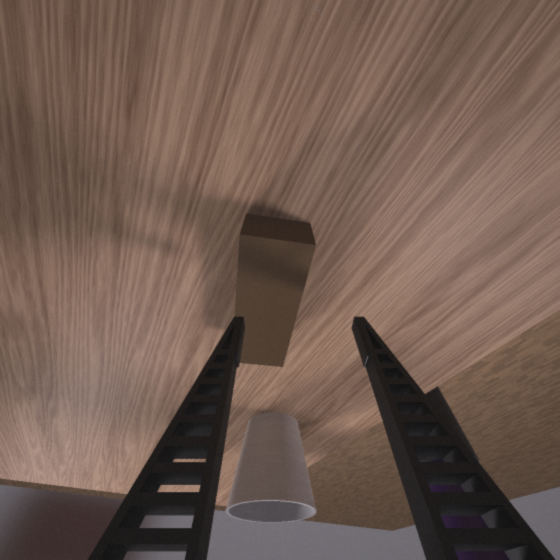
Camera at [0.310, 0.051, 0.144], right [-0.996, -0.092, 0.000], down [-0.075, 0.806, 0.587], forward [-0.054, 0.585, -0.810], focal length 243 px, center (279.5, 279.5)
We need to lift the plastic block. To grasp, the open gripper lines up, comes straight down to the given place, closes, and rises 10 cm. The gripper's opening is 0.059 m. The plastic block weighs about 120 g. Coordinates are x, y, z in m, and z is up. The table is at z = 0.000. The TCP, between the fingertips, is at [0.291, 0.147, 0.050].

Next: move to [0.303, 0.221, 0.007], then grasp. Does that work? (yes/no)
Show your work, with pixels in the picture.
Open fingertips: [235, 345] and [303, 344]
Their height above the table: 0.007 m
Way in: clear.
The fingers overlap it by 0.023 m from their tips.
They meet a corner or a slope.
That's too steep for friction to hold.
Answer: no
